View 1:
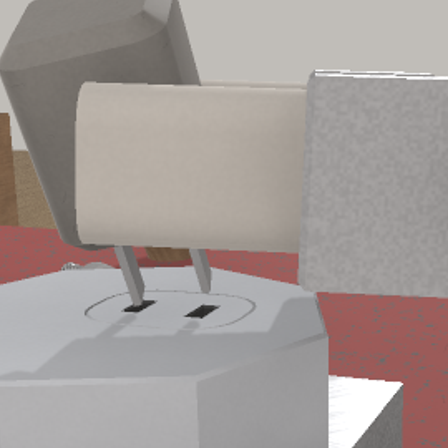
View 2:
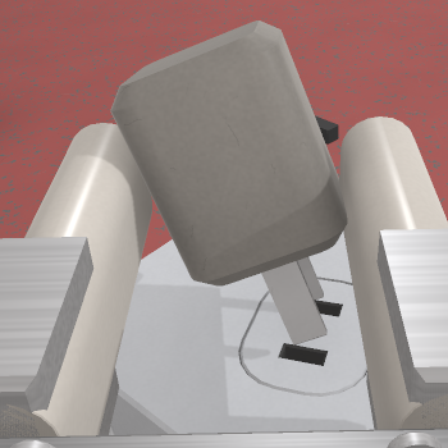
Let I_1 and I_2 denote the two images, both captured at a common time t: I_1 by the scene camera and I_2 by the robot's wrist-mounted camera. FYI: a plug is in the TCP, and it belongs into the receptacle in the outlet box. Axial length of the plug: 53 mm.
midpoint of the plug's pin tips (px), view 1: (173, 291)
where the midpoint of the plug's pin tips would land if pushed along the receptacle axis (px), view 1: (174, 309)
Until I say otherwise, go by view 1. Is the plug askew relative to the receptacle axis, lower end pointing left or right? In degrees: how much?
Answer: right, 13.2 degrees
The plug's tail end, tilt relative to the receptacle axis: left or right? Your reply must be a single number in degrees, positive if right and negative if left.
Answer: -13.2
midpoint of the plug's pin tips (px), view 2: (310, 319)
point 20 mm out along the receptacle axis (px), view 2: (307, 243)
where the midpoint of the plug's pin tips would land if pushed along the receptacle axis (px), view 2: (310, 332)
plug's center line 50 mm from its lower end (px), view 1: (89, 27)
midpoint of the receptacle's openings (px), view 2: (312, 329)
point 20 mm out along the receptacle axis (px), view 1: (165, 199)
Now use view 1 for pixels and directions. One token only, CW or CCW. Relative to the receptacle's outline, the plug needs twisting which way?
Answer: CW
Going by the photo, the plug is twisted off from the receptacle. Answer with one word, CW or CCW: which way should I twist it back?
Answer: CW
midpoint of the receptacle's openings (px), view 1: (170, 308)
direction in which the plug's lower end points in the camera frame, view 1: [0.24, 0.80, 0.55]
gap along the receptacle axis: 3.4 mm
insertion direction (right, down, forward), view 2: [0.07, 0.88, 0.47]
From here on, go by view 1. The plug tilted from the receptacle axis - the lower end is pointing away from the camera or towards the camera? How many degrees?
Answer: away, 16.4 degrees
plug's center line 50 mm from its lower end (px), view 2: (201, 70)
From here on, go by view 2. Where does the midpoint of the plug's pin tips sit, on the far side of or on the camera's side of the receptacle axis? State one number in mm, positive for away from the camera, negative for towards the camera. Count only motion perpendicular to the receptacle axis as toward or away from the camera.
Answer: -0.7
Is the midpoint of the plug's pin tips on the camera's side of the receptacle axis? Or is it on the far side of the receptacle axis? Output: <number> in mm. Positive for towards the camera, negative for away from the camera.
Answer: +0.7
